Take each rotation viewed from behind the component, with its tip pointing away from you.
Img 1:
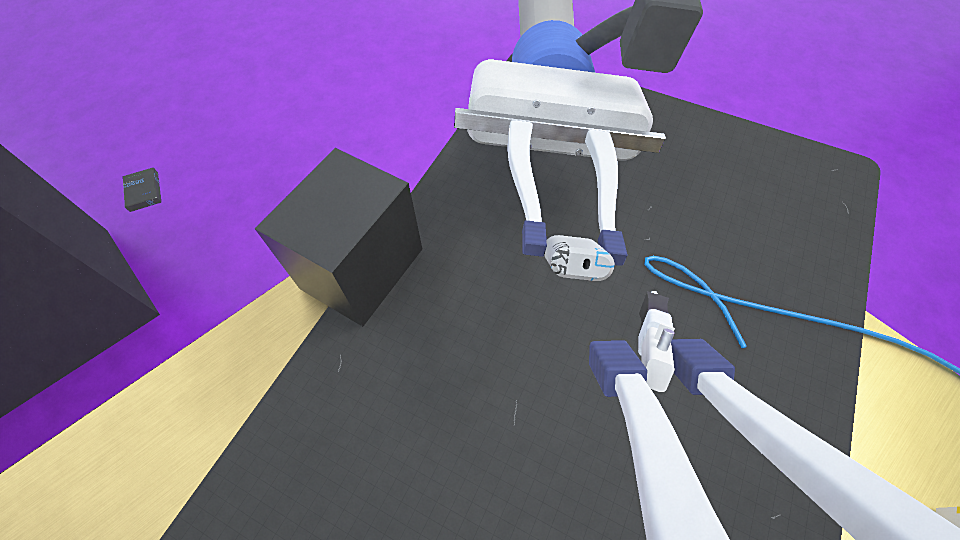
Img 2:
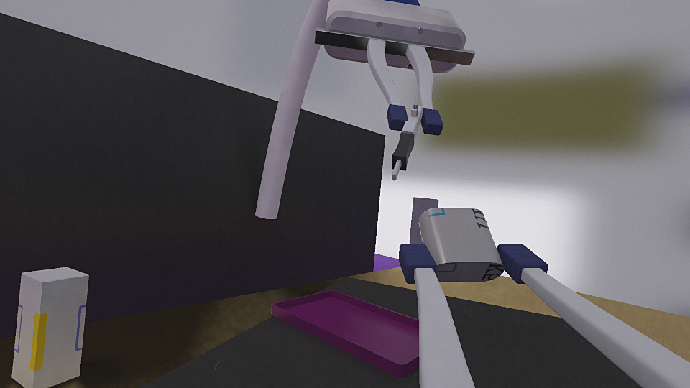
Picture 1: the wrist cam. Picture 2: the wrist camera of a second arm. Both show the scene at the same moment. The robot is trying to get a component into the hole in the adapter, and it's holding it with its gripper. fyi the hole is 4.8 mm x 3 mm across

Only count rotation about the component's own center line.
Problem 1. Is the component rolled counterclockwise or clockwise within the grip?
clockwise
